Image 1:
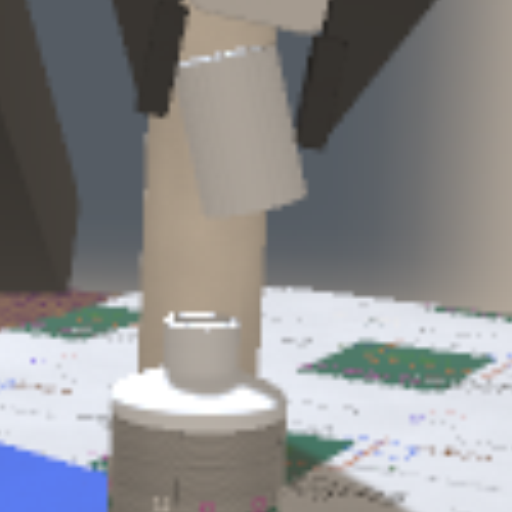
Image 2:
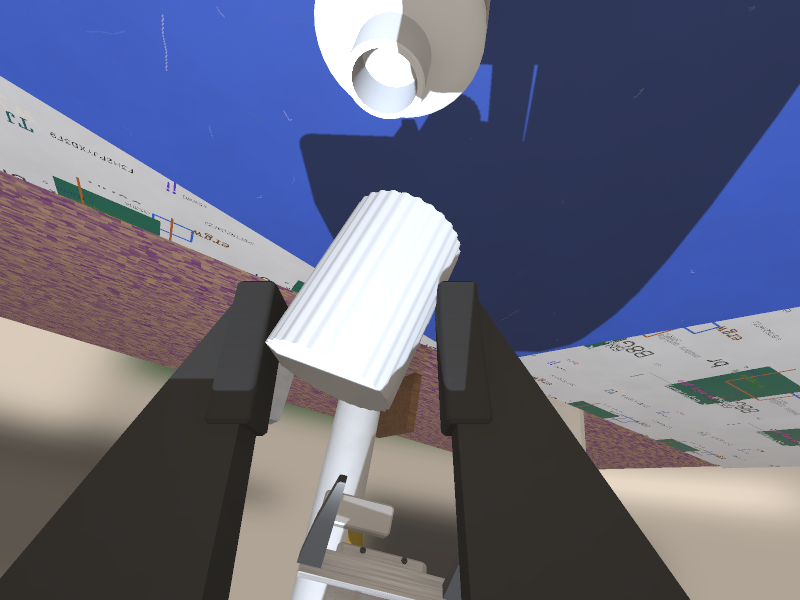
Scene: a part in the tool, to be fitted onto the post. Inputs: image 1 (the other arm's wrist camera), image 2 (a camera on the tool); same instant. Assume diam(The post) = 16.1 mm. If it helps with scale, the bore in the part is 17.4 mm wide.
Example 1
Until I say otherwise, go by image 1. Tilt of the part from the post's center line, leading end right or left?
right
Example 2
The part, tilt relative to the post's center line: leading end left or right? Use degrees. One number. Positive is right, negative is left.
+14
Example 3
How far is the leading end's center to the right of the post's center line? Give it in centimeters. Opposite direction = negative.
+0.99
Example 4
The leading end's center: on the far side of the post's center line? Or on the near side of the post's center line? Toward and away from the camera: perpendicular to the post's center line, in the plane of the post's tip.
near side
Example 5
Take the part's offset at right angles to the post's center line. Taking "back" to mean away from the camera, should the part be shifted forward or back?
back
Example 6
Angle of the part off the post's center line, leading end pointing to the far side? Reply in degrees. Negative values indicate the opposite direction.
+1
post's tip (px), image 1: [202, 319]
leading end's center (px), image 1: [255, 204]
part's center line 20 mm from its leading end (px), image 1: [234, 108]
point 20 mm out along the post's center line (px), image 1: [206, 226]
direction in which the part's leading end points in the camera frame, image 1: [0.20, 0.97, 0.14]
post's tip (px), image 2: [384, 83]
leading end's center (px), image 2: [406, 234]
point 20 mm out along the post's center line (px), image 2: [362, 150]
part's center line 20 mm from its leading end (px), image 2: [359, 320]
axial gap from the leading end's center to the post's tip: 2.65 cm
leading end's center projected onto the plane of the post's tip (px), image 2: [425, 143]
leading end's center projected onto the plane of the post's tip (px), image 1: [249, 333]
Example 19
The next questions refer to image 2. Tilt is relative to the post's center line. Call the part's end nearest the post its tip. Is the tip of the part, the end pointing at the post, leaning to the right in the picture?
Yes
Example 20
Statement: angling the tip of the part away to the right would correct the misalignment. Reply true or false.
false
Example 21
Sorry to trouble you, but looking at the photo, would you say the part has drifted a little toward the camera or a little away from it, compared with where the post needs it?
away
